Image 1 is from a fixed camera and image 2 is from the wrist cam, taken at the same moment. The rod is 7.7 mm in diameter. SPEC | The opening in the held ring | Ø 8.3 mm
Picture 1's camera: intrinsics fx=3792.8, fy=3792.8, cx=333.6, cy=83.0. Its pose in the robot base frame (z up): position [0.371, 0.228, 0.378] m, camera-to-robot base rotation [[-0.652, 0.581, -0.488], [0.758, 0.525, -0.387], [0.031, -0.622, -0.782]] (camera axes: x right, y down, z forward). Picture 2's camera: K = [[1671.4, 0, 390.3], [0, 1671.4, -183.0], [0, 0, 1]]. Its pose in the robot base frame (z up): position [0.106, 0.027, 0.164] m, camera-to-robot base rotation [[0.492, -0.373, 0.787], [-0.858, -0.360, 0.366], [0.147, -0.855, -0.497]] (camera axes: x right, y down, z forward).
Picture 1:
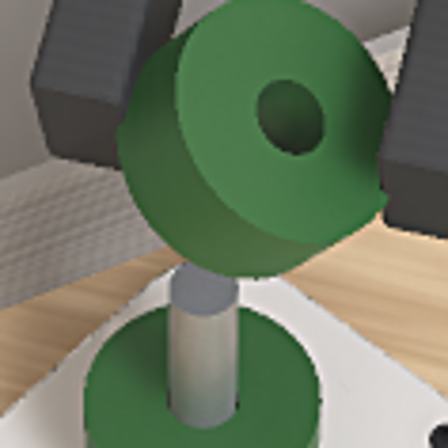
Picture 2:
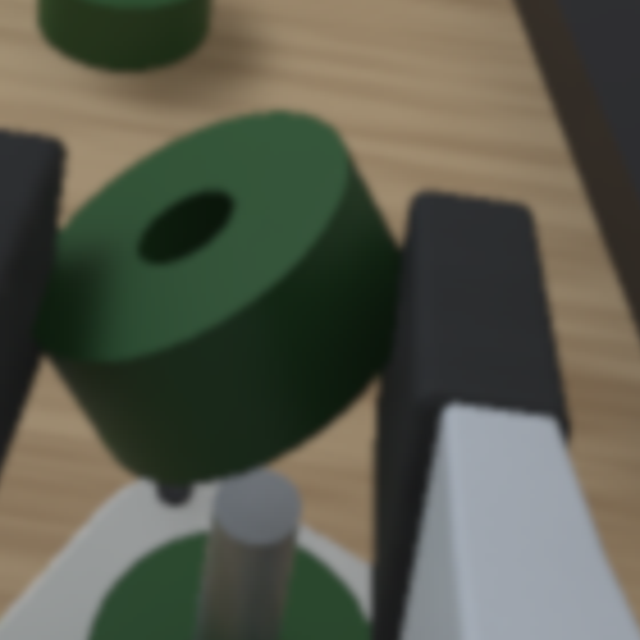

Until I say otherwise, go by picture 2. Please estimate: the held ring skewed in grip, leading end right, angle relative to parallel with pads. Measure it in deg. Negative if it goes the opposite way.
33
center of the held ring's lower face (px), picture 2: (258, 347)
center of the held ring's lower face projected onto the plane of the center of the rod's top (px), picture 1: (226, 276)
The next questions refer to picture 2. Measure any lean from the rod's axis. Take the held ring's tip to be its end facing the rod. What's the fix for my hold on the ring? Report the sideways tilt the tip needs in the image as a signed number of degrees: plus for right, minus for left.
-33°
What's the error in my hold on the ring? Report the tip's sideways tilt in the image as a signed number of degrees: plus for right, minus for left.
33°
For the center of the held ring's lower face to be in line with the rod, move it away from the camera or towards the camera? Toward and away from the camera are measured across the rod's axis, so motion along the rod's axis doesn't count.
away
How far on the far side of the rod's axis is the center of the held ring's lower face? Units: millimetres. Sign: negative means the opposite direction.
-2.2
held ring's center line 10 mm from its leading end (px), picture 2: (201, 252)
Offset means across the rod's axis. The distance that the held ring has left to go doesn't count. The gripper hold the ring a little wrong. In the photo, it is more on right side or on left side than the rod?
Left side
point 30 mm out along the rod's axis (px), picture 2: (299, 252)
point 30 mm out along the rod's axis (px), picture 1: (204, 118)
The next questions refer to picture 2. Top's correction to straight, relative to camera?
5° toward the camera.
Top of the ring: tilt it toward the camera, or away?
Toward
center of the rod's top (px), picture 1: (203, 287)
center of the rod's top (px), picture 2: (257, 505)
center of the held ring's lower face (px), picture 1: (228, 158)
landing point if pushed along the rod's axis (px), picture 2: (231, 523)
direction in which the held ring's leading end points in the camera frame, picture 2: [0.40, 0.84, 0.36]
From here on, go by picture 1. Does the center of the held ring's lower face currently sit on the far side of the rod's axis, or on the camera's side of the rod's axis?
far side
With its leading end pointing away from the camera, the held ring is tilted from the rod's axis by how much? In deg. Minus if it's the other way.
15
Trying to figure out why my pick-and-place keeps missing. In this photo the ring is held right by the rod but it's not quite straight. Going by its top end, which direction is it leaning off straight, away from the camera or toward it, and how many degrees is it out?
Toward the camera, 15°
